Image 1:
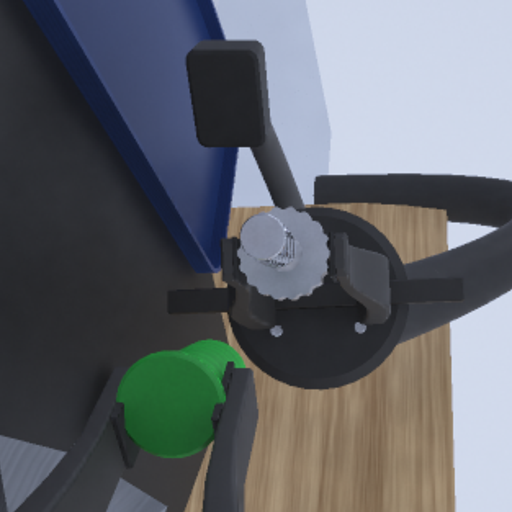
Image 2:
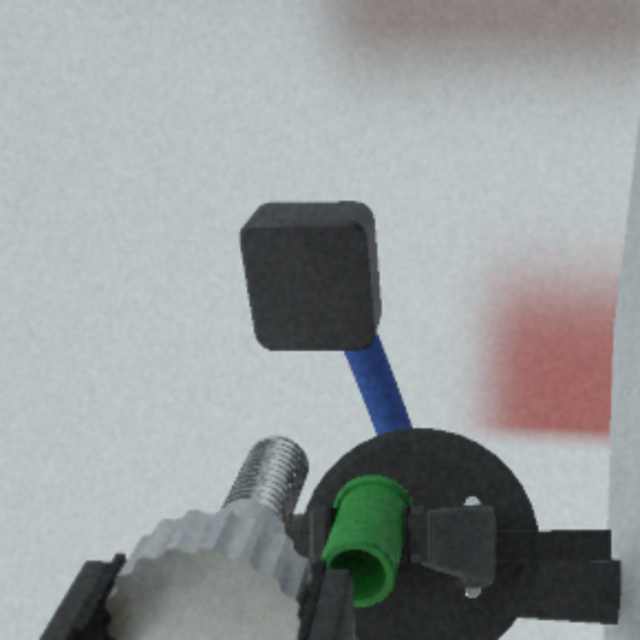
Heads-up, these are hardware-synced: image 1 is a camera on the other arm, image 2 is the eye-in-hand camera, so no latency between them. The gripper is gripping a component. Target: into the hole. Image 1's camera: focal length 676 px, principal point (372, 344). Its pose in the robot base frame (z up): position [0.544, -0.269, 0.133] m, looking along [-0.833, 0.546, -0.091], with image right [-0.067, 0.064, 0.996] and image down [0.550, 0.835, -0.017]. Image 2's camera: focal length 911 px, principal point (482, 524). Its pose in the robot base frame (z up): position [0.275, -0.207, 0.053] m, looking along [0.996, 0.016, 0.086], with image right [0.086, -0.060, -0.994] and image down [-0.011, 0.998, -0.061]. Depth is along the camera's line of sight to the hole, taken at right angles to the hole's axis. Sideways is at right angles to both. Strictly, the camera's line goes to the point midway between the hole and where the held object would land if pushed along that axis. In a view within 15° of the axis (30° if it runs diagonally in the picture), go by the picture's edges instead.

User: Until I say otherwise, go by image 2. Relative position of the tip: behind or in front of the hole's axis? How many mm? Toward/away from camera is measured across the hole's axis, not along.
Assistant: 21 mm in front
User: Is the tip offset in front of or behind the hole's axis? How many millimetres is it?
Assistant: 21 mm in front
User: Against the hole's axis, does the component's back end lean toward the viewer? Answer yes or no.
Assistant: no
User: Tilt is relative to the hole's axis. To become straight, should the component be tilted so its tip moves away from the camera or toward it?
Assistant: It should be tilted so its tip moves away from the camera.
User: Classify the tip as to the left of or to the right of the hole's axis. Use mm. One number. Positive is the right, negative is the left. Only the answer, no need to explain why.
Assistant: -19
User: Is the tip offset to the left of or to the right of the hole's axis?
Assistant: left
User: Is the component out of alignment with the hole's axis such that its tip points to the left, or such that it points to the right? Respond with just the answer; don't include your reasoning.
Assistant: left
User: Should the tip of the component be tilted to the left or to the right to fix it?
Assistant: The tip should be tilted to the right.
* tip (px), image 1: (262, 236)
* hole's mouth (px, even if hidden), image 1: (211, 375)
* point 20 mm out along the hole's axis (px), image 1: (232, 359)
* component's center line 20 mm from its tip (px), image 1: (275, 247)
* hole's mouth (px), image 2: (356, 575)
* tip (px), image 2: (279, 462)
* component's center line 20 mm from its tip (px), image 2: (250, 529)
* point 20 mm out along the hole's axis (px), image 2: (339, 635)
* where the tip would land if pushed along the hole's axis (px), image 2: (293, 436)
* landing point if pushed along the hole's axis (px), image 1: (252, 235)
